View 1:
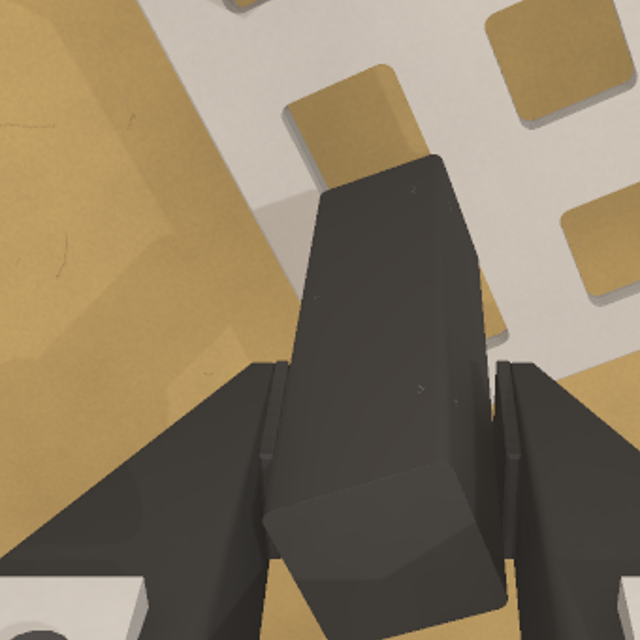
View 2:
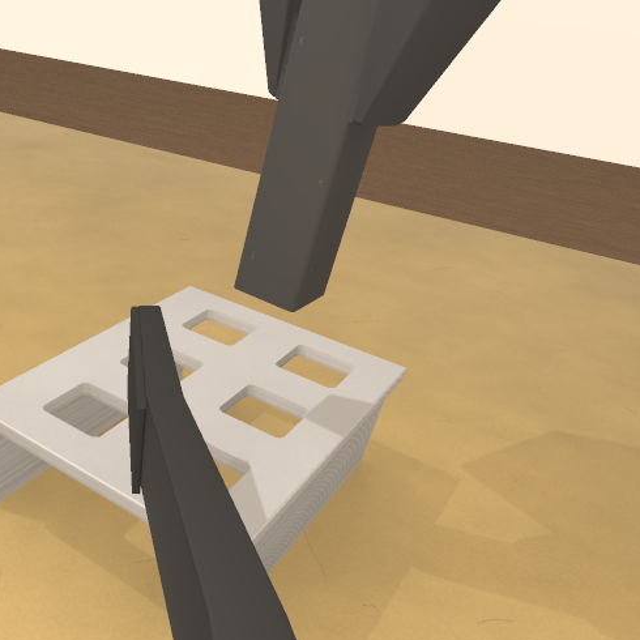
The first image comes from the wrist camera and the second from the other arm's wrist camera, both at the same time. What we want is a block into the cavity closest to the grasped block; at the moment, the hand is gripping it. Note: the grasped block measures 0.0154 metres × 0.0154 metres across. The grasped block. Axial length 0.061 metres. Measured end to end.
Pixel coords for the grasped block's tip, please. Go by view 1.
[400, 230]

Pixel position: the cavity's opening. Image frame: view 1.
[358, 140]

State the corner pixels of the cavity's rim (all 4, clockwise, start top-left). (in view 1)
[276, 109], [389, 59], [437, 170], [330, 214]

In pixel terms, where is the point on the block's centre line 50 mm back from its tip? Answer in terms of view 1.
[391, 475]

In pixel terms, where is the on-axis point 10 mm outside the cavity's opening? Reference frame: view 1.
[356, 166]

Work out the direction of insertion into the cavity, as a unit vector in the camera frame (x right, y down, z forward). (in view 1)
[-0.01, -0.56, 0.83]

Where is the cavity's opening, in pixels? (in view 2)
[264, 409]

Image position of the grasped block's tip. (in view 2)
[279, 290]

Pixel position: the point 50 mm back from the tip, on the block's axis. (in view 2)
[347, 47]

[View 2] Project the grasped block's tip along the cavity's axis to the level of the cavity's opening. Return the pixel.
[252, 396]

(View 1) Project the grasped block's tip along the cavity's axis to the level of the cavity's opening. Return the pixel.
[399, 145]

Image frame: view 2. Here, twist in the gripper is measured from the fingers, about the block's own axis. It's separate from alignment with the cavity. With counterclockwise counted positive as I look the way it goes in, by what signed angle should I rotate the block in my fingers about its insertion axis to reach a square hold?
-20.0°

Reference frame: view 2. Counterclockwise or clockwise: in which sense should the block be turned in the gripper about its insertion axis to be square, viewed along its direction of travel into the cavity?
Clockwise

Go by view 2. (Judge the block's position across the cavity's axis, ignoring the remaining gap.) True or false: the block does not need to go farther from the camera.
True

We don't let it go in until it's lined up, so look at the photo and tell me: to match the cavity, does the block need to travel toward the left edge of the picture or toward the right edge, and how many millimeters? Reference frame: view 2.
Toward the right edge, 3.6 mm

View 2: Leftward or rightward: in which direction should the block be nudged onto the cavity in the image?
Rightward

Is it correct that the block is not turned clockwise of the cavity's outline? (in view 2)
No

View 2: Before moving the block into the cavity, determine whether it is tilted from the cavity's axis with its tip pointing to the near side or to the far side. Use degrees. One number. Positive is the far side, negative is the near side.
0.2

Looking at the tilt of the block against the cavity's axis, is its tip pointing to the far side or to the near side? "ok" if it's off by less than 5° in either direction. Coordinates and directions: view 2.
ok
